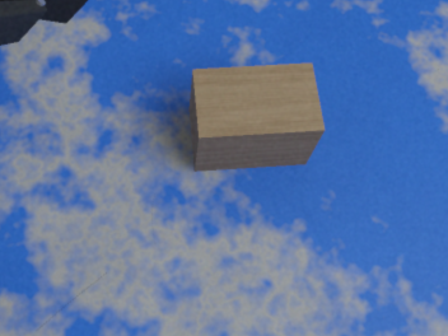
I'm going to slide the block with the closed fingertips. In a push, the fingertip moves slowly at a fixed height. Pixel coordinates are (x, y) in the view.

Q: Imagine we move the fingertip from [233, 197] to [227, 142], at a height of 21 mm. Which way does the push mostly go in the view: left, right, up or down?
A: up

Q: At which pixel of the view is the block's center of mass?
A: [251, 118]

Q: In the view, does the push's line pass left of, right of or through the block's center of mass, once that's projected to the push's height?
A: Left of it

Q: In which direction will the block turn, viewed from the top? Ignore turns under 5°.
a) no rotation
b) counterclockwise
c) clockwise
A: c
